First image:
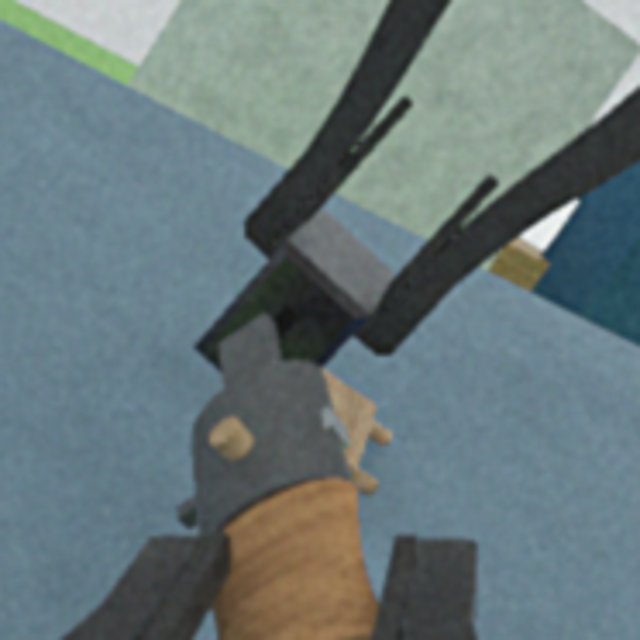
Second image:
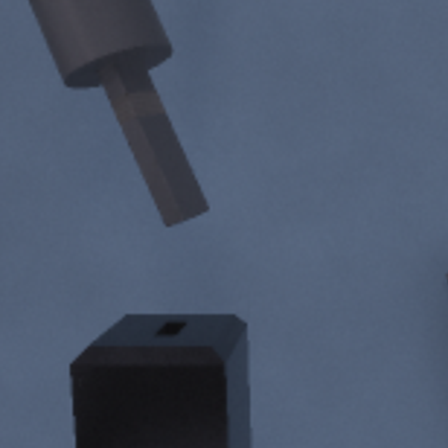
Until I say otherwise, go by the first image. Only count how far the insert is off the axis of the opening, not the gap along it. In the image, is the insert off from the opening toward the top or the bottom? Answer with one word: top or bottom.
top
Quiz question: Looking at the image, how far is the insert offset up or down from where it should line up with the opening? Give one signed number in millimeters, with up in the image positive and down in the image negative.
+2.8 mm
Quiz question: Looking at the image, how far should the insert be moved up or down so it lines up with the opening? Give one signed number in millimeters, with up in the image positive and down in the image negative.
-2.8 mm
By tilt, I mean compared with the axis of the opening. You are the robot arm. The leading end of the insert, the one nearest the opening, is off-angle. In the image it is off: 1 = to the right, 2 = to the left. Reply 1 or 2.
2
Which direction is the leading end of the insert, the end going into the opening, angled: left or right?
left
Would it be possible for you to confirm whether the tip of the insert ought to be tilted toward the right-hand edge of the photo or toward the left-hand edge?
It ought to be tilted toward the right-hand edge.
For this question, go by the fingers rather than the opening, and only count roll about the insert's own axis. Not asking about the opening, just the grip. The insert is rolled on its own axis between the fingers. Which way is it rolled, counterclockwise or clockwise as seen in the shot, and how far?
Counterclockwise, 29°
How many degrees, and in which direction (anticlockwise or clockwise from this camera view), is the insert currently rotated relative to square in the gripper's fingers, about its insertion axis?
29°, anticlockwise
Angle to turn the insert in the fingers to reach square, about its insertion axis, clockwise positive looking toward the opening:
+29°
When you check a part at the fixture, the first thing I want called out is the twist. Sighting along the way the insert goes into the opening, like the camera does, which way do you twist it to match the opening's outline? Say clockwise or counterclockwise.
counterclockwise
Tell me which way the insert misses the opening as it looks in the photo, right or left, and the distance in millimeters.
Left, 1.3 millimeters
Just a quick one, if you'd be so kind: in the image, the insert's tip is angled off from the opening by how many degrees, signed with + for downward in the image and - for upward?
-18°
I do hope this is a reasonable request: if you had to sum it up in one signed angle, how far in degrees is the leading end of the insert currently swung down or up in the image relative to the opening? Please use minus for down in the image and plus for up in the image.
+18°
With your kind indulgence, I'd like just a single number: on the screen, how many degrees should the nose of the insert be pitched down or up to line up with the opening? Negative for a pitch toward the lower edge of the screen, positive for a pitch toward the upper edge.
-18°
